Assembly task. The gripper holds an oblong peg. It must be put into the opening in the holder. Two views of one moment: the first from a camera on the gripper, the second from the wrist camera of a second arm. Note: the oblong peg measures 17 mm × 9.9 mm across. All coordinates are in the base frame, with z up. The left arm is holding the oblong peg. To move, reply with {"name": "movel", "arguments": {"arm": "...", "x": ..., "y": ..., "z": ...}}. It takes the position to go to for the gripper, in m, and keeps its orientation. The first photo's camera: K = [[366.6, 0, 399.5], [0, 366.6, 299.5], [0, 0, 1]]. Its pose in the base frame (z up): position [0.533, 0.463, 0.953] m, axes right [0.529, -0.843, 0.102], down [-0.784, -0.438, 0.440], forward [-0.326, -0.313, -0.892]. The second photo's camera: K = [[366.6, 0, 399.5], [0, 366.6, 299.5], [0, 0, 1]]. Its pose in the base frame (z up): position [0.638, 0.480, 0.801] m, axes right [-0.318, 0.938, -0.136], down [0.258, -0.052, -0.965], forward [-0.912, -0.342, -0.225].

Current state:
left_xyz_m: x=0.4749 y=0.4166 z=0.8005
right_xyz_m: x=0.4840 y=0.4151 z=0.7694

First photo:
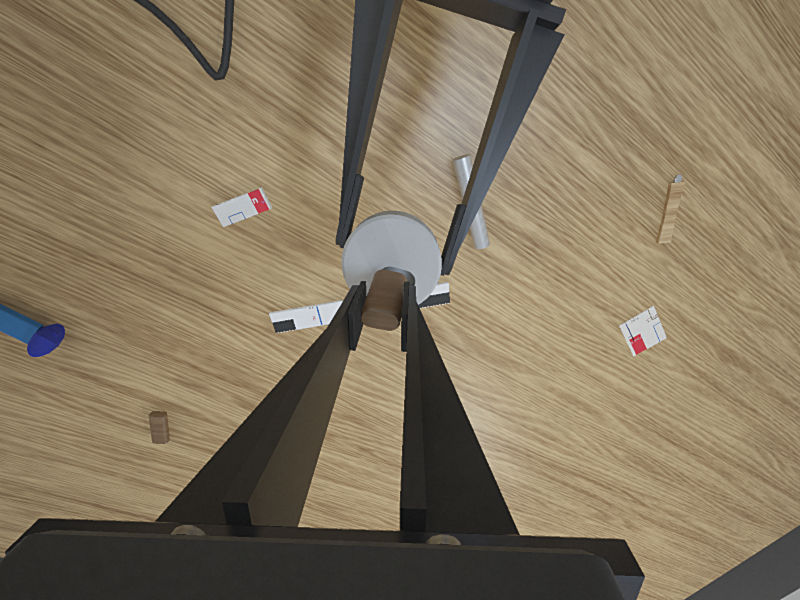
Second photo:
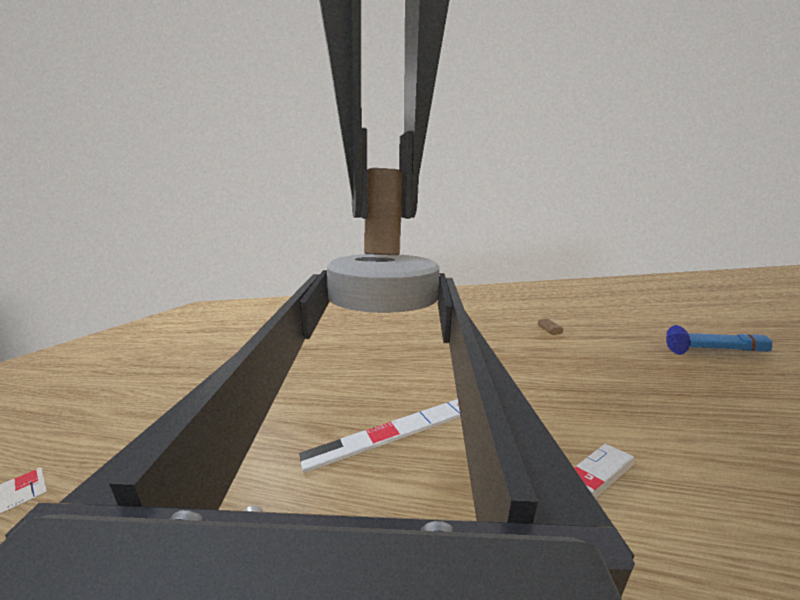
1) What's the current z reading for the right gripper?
0.7694
